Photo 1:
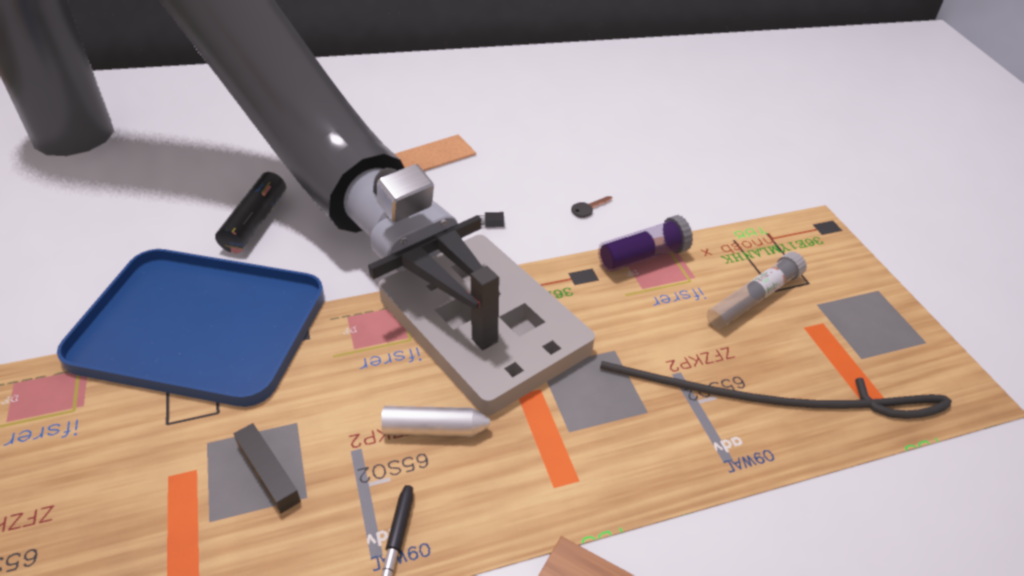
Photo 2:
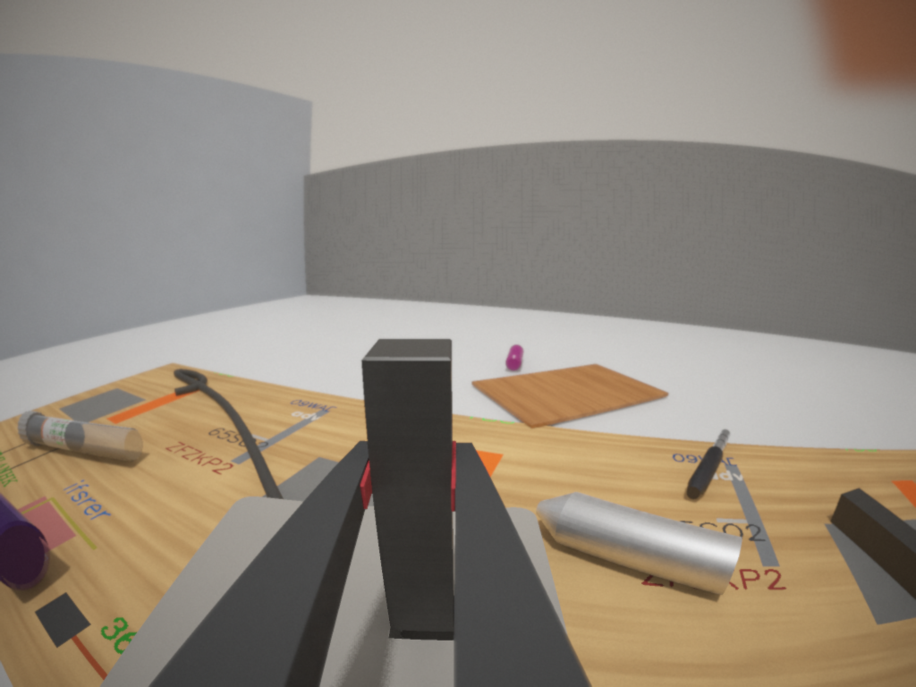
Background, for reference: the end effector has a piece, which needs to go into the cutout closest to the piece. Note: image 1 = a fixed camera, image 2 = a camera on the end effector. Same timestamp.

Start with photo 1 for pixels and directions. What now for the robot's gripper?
It's lined up and straight, so push it straight in.
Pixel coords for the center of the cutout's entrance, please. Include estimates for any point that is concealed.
(484, 340)
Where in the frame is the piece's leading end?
(484, 338)
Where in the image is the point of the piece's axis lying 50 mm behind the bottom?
(484, 289)
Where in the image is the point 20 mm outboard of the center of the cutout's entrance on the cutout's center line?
(484, 321)
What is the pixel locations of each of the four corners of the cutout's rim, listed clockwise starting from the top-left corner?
(470, 338), (487, 329), (499, 341), (482, 350)
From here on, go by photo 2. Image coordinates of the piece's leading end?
(423, 610)
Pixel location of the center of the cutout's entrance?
(423, 616)
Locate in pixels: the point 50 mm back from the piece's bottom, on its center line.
(412, 419)
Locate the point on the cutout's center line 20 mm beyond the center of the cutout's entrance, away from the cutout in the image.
(419, 557)
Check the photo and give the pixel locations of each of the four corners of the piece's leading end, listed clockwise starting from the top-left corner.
(399, 590), (452, 591), (451, 631), (392, 629)
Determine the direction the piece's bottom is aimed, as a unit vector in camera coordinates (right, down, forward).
[0.00, 0.97, 0.23]
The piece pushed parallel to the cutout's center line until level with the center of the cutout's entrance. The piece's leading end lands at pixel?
(424, 615)
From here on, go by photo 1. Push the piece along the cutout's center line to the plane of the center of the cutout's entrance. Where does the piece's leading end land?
(484, 340)
